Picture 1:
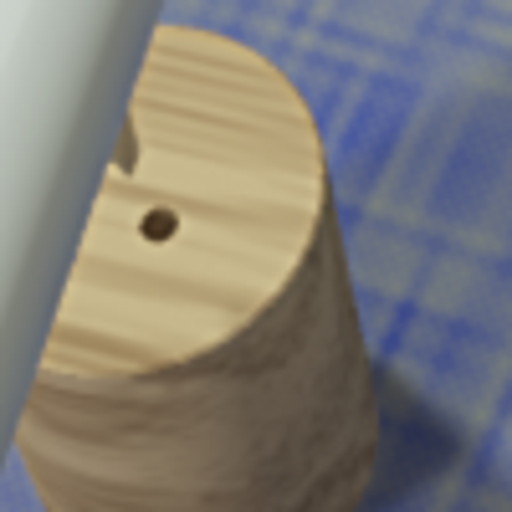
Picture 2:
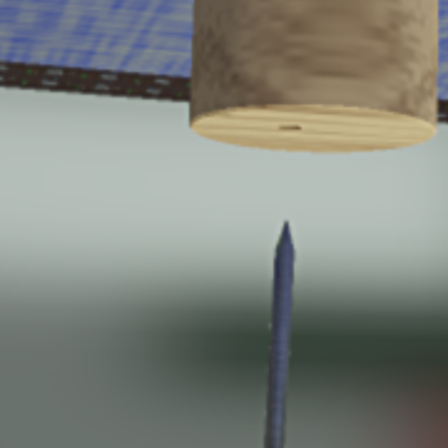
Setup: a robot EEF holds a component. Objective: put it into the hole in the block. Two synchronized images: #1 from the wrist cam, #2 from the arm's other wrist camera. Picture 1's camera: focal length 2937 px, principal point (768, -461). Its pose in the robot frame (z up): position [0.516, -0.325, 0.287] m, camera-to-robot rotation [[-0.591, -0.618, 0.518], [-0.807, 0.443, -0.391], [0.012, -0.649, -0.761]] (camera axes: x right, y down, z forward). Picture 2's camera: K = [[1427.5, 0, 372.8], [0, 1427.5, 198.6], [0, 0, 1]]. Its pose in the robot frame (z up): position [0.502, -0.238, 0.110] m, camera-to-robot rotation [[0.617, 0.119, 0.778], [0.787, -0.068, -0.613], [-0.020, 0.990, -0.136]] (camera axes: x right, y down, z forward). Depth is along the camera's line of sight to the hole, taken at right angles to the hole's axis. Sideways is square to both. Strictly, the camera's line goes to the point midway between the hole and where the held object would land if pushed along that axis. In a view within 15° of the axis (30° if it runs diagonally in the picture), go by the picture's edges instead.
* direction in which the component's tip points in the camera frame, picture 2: [0.05, -0.99, 0.13]
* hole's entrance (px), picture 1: (158, 225)

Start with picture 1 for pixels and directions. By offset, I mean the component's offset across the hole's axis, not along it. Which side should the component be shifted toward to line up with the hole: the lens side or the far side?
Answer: the far side
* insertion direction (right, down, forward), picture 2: [0.02, -0.99, 0.14]
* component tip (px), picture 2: (286, 221)
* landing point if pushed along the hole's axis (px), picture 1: (153, 249)
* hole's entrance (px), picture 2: (289, 127)
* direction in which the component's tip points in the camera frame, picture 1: [-0.04, 0.65, 0.76]
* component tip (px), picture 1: (130, 175)
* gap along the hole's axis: 11.7 mm
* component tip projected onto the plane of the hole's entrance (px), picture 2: (289, 124)
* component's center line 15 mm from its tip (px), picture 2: (279, 346)
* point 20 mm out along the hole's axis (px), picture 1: (118, 95)
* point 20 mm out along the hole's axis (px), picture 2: (284, 291)

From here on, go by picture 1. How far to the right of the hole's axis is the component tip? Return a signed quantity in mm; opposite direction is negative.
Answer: -0.9

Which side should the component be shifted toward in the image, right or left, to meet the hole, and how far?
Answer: Right, 0.9 mm
